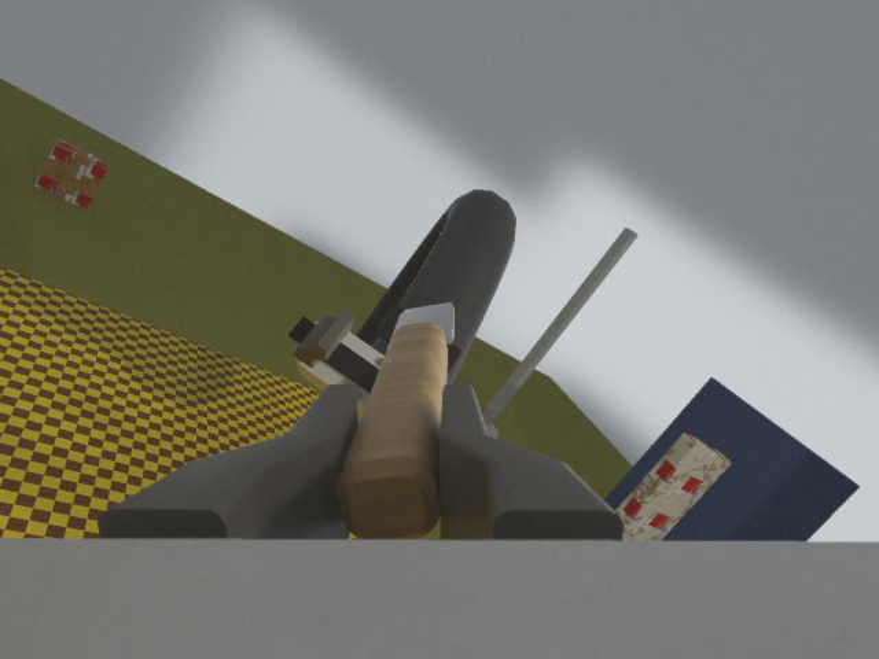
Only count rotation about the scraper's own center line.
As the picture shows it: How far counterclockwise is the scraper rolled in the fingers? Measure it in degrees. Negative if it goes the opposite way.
9
